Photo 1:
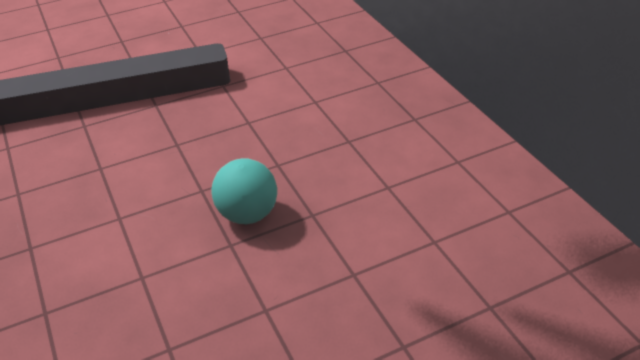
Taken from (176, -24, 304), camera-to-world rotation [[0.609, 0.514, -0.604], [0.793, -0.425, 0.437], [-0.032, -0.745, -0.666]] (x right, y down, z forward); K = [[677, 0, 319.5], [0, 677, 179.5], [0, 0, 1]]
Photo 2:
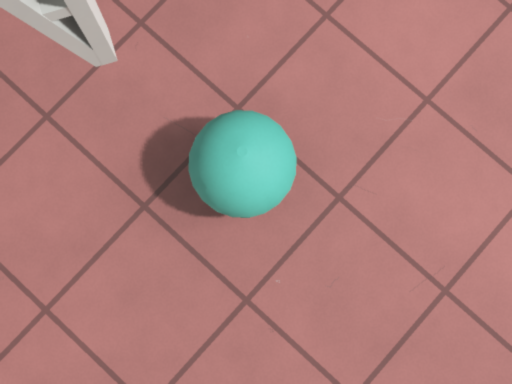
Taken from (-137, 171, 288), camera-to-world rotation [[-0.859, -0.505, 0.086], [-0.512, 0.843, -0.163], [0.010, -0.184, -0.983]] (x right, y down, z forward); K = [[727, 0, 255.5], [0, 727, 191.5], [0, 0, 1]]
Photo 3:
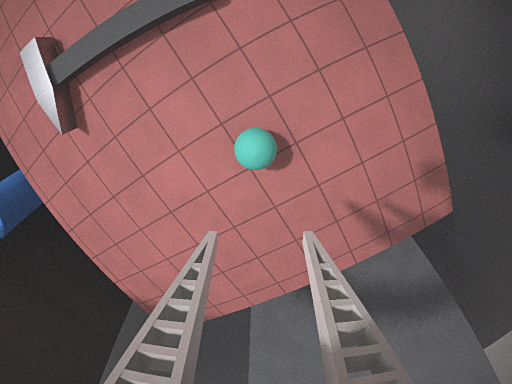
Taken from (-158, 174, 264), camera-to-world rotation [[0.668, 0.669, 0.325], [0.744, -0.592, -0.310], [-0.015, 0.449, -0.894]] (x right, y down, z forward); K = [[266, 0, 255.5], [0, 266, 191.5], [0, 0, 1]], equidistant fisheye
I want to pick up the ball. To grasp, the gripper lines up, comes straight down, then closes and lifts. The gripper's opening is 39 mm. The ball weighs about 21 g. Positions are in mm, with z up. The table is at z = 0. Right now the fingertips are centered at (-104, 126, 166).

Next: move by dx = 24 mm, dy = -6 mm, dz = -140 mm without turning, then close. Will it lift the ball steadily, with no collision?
No.
